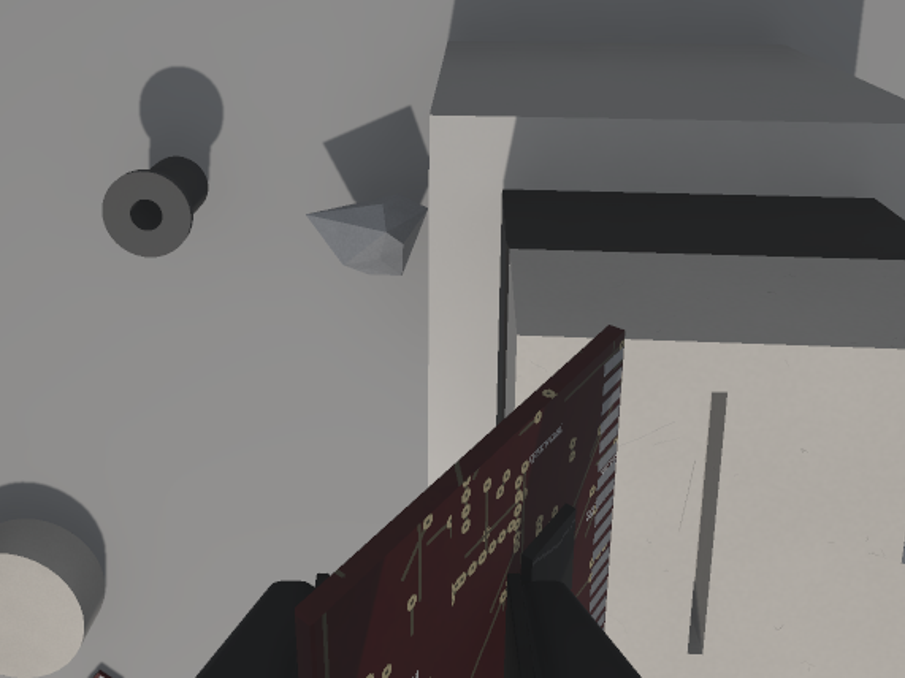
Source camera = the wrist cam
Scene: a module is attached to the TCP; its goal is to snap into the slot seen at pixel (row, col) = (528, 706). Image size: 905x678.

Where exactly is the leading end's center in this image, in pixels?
(606, 501)
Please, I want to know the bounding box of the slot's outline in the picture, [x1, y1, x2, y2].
[687, 391, 727, 654]
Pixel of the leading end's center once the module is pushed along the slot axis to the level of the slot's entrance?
(580, 377)
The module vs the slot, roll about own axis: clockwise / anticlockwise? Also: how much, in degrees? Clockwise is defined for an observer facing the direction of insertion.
0.7° clockwise
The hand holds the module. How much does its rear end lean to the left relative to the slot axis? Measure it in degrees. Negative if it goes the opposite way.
33.6
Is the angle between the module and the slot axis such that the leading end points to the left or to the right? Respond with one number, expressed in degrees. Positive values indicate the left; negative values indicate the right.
-33.6
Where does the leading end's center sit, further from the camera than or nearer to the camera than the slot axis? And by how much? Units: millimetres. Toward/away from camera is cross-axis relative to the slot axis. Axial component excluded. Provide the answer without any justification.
24.6 mm nearer
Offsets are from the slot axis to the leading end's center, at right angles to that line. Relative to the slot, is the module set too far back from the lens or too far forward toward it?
Too far forward toward the lens, 24.6 mm.
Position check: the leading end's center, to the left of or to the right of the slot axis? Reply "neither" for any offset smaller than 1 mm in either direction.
left
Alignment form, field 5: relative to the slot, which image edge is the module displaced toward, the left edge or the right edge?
Left edge
